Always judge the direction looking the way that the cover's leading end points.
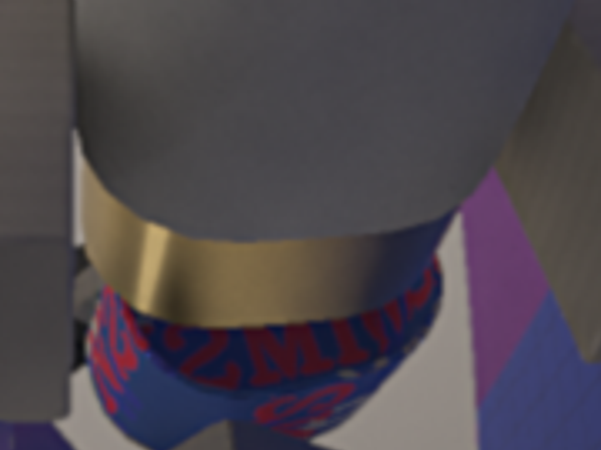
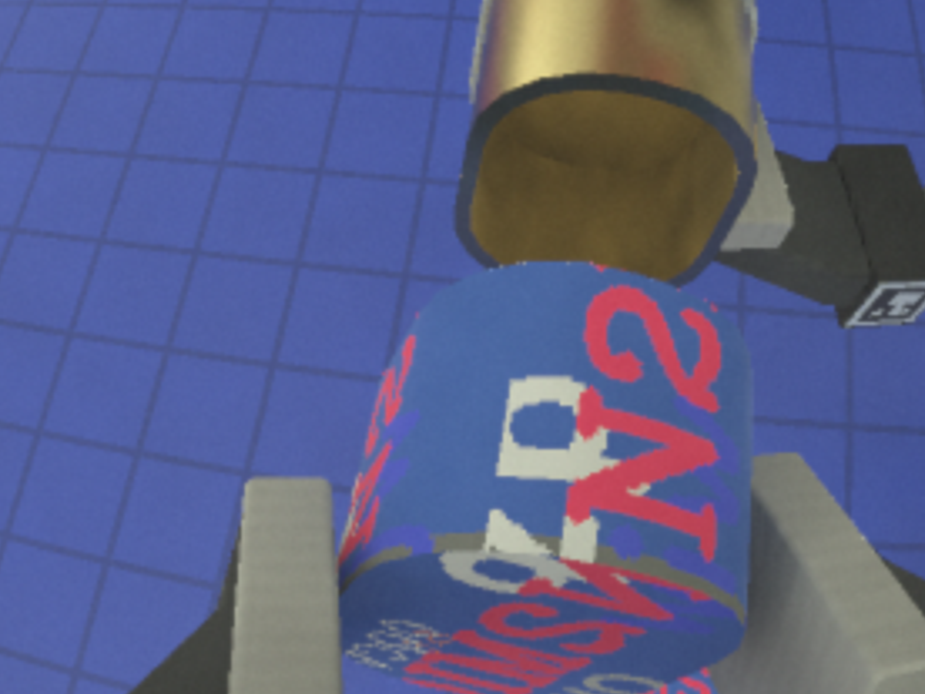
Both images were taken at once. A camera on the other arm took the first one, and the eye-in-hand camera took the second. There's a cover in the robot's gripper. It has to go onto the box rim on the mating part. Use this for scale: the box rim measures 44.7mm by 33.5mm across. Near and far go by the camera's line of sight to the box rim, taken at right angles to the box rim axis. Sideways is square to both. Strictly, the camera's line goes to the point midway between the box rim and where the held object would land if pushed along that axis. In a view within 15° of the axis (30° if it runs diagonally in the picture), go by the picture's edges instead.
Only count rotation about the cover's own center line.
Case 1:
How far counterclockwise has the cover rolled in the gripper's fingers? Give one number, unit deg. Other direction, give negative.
-12
